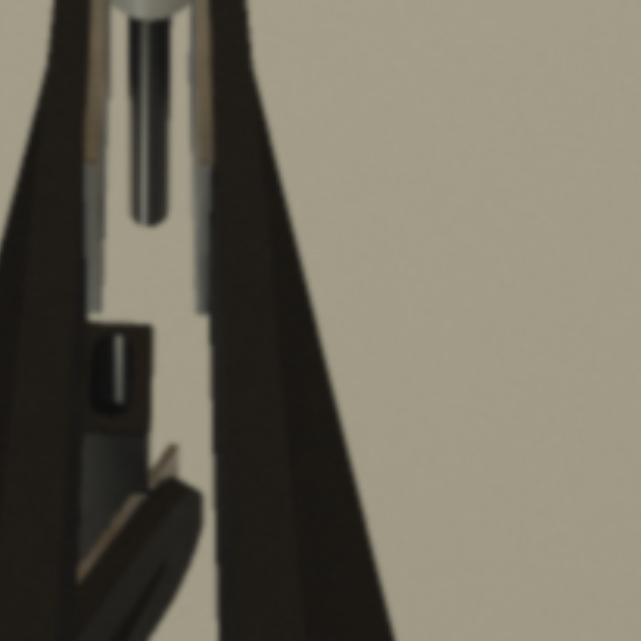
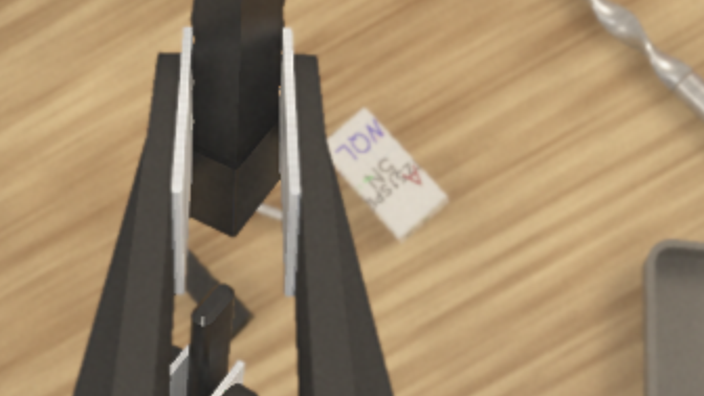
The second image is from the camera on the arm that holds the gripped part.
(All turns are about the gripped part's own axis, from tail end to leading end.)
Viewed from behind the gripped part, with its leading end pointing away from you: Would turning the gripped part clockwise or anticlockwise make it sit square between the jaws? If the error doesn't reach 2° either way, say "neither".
anticlockwise
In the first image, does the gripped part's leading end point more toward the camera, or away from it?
toward
